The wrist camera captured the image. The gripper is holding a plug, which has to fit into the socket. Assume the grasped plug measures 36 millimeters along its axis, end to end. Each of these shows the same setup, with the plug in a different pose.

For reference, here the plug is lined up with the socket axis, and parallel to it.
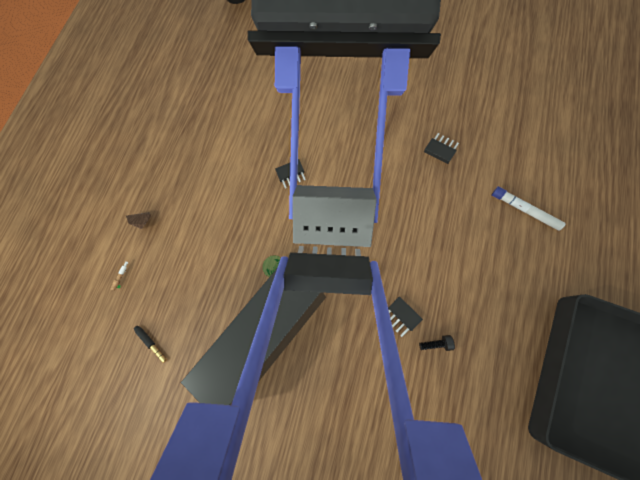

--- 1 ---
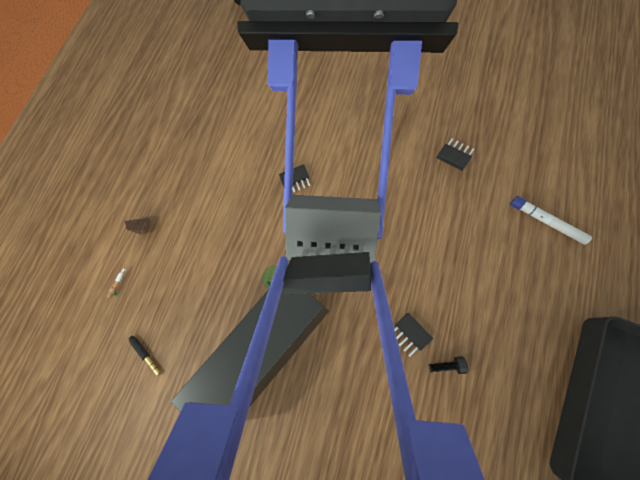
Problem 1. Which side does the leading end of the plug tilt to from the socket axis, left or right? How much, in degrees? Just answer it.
3 deg right
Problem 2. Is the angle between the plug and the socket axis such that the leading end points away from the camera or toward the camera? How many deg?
2 deg toward
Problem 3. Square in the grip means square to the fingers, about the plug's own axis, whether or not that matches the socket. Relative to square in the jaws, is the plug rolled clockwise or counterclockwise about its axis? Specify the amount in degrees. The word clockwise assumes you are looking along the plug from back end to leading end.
11 deg counterclockwise

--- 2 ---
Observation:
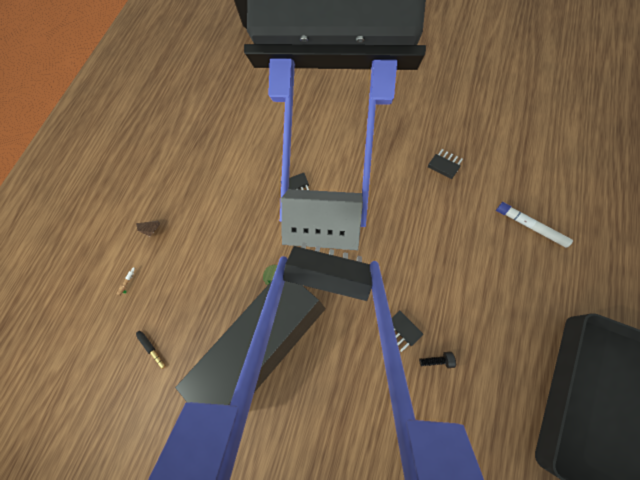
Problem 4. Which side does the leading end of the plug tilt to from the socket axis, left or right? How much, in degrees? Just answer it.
0 deg
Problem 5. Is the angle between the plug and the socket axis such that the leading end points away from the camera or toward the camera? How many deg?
0 deg
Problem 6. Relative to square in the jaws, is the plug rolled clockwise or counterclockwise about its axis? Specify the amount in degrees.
10 deg clockwise

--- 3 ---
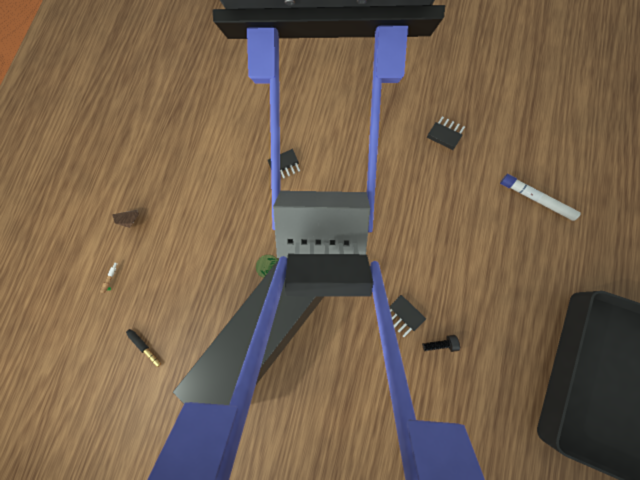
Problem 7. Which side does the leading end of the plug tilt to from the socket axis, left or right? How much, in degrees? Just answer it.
5 deg left
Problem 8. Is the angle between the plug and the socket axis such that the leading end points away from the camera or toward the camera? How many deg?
6 deg toward
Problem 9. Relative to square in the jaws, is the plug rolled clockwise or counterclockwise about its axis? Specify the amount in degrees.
0 deg

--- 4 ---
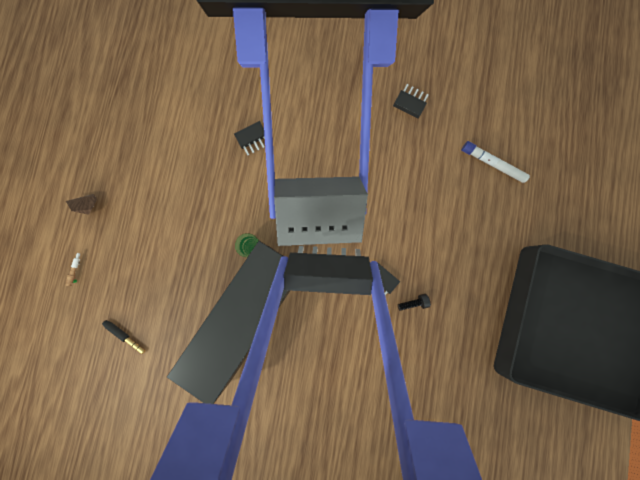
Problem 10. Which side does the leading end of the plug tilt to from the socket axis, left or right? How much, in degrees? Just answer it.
7 deg right
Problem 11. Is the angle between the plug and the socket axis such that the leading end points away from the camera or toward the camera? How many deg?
11 deg away
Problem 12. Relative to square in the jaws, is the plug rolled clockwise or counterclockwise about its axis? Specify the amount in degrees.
0 deg

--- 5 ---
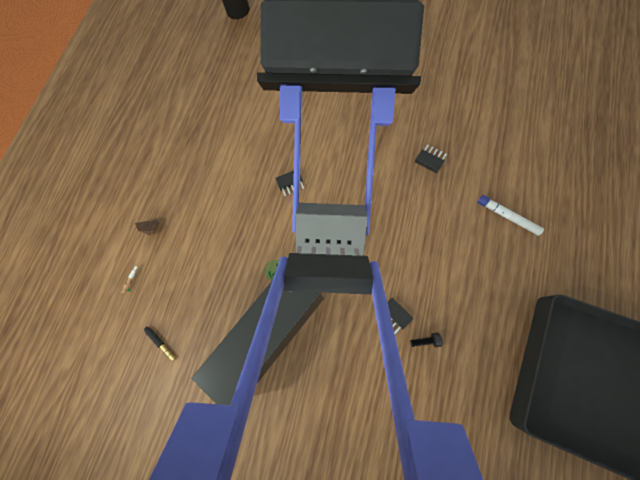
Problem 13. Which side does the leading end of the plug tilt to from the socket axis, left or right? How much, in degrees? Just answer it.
1 deg left
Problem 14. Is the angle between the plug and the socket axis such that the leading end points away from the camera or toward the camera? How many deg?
0 deg
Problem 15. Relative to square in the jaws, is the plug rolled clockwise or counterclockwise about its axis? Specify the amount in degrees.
0 deg

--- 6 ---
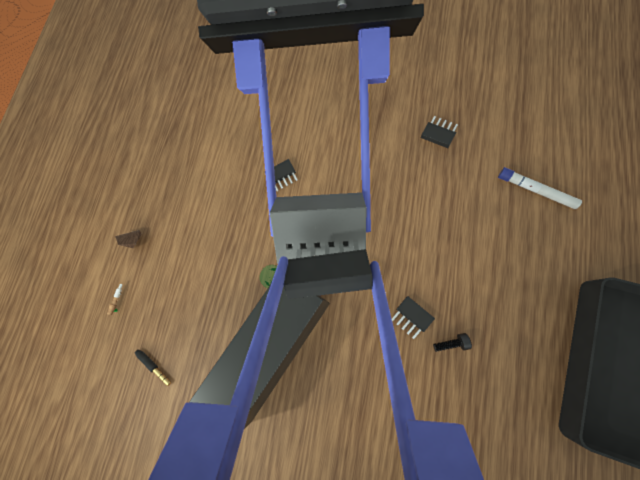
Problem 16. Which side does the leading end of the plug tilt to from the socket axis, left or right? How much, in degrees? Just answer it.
2 deg left
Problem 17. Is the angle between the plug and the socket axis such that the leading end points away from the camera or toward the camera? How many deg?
2 deg toward
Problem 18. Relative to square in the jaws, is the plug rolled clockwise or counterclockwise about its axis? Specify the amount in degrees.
11 deg counterclockwise

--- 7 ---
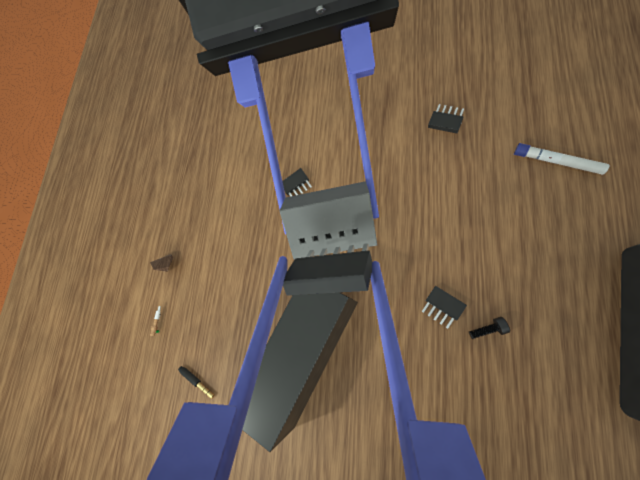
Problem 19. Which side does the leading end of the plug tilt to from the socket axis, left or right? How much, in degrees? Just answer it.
12 deg right
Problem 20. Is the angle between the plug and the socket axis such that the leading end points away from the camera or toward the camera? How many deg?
2 deg toward
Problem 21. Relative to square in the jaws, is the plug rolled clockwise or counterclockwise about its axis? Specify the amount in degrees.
17 deg counterclockwise
